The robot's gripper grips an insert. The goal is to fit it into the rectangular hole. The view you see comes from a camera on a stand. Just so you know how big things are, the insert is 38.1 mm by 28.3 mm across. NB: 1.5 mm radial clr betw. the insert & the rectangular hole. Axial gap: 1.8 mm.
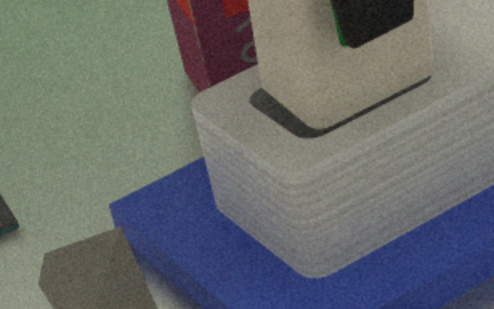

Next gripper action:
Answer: Tilt the insert's rear end 3 degrees left and 5 degrees away from the camera, pivoting on its lower end. Move the insert 2 mm left and 1 mm towards the camera. Then push it straight in.
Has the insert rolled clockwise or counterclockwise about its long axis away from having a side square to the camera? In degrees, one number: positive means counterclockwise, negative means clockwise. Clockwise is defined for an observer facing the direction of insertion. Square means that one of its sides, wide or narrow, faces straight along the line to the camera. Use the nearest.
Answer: 31
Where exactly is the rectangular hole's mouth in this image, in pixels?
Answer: [340, 86]
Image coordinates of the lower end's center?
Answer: [347, 76]
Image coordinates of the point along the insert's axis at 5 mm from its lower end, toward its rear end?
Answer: [345, 60]
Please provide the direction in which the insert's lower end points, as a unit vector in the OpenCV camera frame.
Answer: [0.09, 0.78, 0.61]
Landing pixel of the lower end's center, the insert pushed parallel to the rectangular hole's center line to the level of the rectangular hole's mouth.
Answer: [348, 82]
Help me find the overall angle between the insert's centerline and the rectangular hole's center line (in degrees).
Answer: 6 degrees
